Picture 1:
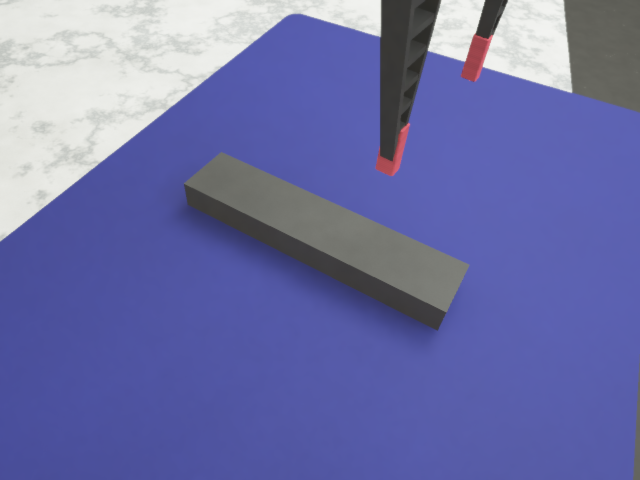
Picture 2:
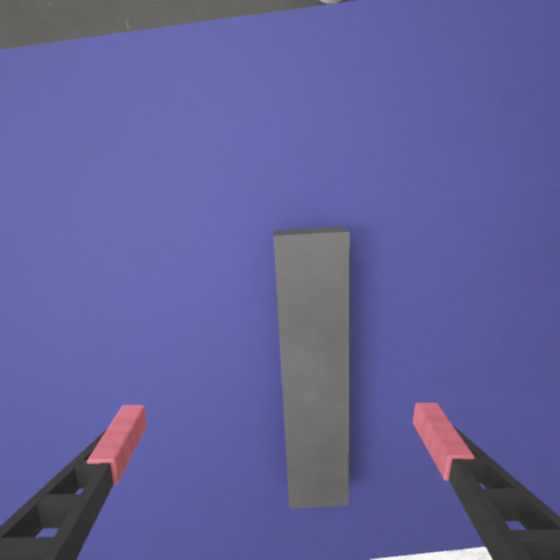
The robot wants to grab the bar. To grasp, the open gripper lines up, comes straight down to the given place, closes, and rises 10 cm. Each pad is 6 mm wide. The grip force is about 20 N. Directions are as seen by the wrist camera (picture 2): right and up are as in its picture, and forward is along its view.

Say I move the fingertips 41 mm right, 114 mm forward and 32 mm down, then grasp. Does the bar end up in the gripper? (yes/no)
yes

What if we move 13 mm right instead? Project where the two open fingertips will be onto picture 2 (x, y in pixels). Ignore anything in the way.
[182, 415] and [449, 413]

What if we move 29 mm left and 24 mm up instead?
[65, 347] and [333, 345]
